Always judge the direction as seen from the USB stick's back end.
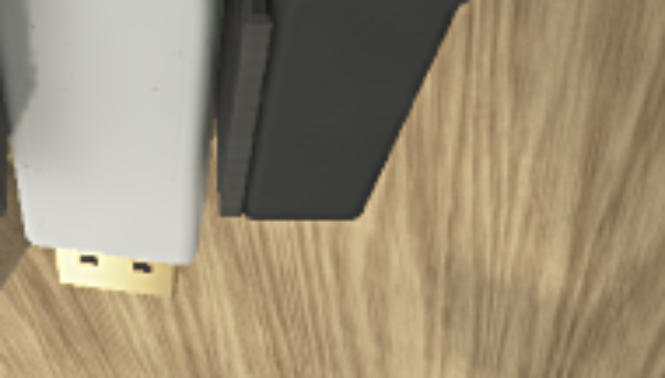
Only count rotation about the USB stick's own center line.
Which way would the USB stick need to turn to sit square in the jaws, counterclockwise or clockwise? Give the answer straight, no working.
Counterclockwise

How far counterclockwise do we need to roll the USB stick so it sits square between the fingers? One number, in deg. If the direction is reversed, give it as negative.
9

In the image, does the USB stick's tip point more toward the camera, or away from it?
Away
